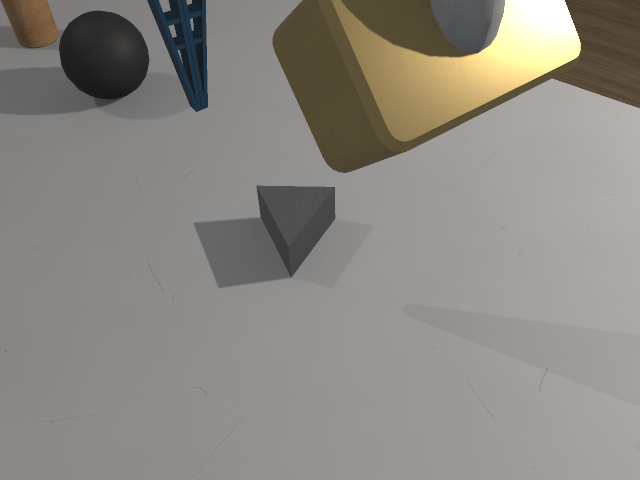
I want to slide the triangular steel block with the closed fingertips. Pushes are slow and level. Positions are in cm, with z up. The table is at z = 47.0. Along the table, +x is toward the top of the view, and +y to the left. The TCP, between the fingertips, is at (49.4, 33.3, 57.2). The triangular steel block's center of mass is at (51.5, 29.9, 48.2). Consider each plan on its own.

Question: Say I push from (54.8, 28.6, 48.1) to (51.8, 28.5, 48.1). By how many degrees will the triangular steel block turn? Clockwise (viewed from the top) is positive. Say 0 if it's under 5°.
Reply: 32

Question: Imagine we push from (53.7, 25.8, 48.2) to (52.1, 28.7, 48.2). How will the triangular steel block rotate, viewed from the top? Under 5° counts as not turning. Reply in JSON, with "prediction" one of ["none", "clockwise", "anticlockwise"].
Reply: {"prediction": "none"}
